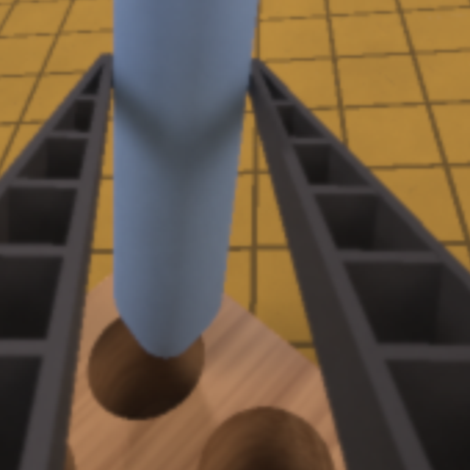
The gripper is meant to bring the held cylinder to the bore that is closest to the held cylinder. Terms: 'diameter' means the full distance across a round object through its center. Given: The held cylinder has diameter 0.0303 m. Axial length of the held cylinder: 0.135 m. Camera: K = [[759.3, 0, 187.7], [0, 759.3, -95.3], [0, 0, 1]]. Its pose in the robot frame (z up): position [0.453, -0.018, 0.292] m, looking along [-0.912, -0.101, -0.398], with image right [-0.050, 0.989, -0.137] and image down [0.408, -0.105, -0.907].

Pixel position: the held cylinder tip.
[166, 326]
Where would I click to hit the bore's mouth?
[146, 359]
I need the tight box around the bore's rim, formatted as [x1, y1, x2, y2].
[87, 306, 204, 420]
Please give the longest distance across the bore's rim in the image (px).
124 px
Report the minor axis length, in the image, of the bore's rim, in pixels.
107 px
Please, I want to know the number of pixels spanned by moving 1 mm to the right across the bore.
3.5
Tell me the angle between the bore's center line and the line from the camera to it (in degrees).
37°
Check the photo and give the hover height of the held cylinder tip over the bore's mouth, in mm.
11 mm
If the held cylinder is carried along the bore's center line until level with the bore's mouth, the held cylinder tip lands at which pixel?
[171, 351]
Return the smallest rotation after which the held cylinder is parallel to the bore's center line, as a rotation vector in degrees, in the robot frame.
[11, -6, 0]
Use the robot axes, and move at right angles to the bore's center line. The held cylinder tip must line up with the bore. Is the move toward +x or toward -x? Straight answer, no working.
+x
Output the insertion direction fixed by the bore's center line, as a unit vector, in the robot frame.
[0.00, 0.00, -1.00]
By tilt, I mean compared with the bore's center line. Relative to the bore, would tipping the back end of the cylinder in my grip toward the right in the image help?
No
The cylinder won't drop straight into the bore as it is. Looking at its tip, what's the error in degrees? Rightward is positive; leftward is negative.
-9°
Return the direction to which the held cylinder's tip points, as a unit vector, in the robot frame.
[-0.10, -0.19, -0.98]
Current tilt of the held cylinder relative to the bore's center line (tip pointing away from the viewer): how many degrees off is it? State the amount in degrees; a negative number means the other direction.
9
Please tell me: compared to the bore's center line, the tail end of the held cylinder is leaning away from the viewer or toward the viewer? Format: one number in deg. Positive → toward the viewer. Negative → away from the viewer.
9
